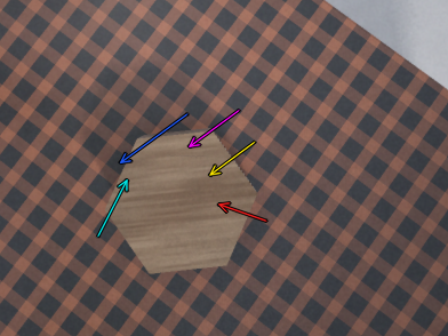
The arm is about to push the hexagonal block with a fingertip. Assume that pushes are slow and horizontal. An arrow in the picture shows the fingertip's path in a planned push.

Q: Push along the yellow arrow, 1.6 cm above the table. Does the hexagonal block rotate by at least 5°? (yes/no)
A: no
